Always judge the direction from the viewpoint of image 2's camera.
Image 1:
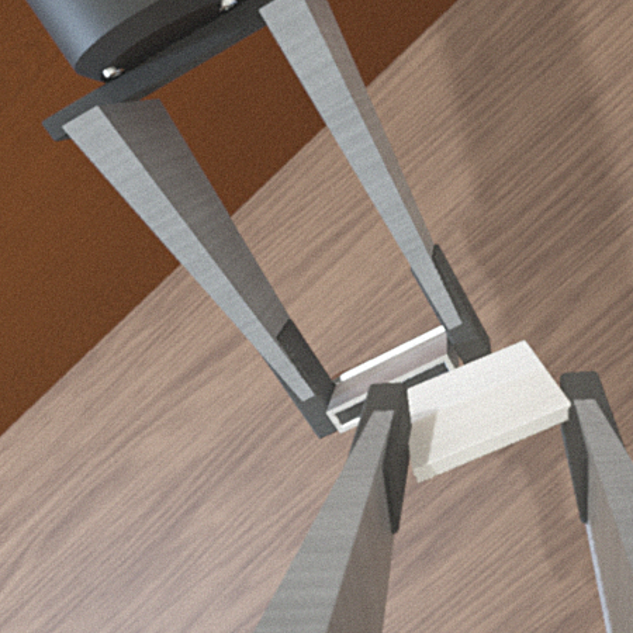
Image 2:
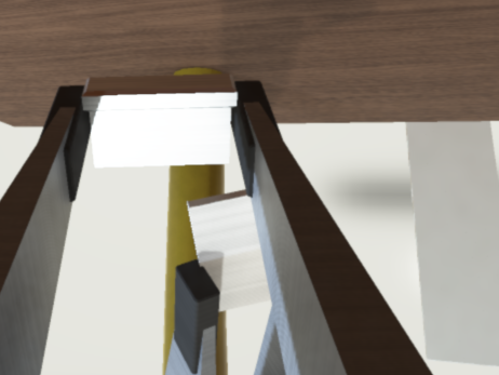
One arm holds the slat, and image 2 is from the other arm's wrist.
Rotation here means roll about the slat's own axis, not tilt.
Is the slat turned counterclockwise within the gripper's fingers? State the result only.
no
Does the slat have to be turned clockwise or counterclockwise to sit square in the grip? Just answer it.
counterclockwise
